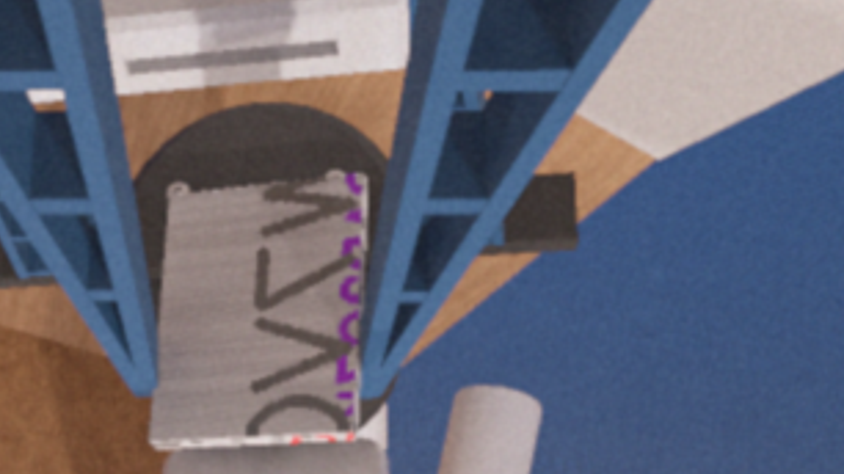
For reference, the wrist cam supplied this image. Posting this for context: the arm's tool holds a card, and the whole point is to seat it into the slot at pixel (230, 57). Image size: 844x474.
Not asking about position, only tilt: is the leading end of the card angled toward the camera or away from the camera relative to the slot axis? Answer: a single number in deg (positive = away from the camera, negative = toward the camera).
-1.2

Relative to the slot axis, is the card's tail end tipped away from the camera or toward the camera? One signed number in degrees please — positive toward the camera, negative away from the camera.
-1.2

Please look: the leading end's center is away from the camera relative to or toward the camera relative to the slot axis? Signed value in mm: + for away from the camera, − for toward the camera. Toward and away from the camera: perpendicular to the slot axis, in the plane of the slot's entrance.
9.3

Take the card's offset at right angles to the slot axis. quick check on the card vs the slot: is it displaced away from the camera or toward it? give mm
away from the camera, 9.3 mm

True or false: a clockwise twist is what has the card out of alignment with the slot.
False

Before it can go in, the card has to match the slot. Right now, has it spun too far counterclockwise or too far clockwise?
counterclockwise

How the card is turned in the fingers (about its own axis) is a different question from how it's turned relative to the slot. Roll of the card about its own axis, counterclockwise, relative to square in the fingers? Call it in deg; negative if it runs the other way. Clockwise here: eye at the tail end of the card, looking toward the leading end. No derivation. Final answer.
16.9
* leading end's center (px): [266, 188]
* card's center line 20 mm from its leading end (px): [257, 343]
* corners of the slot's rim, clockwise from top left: [122, 59], [337, 39], [339, 55], [128, 75]
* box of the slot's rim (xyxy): [122, 39, 339, 75]
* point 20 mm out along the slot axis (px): [228, 213]

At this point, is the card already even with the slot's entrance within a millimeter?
no
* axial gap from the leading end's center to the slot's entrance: 11.0 mm
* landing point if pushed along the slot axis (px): [267, 109]
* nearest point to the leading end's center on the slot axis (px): [229, 141]
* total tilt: 3.2°
